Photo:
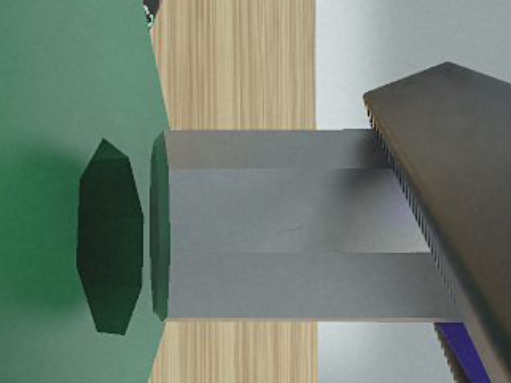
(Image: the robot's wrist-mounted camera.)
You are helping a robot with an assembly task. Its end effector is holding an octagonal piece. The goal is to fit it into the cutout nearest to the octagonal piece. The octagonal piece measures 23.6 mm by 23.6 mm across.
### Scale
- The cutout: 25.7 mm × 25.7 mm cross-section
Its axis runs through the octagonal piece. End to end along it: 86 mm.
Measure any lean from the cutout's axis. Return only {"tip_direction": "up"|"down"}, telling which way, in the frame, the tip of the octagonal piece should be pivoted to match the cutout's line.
{"tip_direction": "down"}
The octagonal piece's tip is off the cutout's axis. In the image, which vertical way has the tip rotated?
Up
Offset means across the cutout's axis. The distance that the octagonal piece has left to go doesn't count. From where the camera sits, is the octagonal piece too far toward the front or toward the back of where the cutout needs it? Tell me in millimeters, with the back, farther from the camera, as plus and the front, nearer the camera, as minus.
-2.9 mm
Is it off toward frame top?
Yes
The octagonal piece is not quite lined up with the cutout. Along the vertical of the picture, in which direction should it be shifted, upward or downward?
Downward
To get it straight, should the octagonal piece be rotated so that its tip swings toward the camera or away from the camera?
Away from the camera
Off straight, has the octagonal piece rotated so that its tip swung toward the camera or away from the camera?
Toward the camera
